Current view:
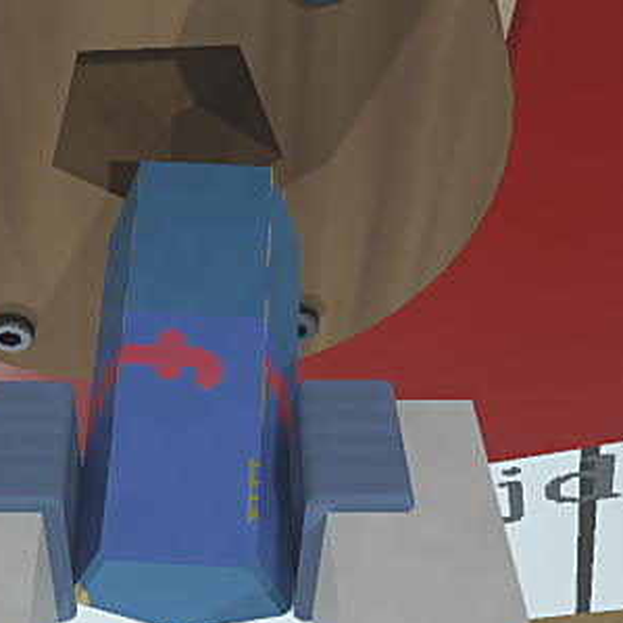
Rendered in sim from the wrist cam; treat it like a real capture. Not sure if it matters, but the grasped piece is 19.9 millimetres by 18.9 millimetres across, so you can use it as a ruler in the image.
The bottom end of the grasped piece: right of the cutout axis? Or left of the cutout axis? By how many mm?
right, 4 mm
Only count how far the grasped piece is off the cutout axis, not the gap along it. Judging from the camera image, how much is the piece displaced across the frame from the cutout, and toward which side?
4 mm toward the right
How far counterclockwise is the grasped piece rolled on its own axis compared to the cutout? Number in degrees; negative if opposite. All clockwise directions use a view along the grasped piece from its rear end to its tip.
-2.2
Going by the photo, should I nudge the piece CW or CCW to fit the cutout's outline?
Nudge it 2.2° CCW.
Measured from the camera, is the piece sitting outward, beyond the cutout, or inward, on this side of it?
Outward
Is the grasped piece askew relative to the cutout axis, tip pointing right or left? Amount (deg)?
right, 3.8°
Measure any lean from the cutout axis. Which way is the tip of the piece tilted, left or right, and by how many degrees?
Right, 3.8 degrees
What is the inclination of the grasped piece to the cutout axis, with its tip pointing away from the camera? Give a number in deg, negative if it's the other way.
-2.5
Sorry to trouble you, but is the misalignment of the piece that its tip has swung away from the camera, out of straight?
No
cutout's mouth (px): (164, 132)
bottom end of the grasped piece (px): (205, 217)
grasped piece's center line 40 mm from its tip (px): (179, 586)
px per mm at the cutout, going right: 10.3
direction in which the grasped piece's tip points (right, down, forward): [0.07, -0.90, 0.42]
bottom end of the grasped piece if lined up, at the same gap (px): (164, 163)
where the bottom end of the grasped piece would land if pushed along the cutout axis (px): (204, 187)
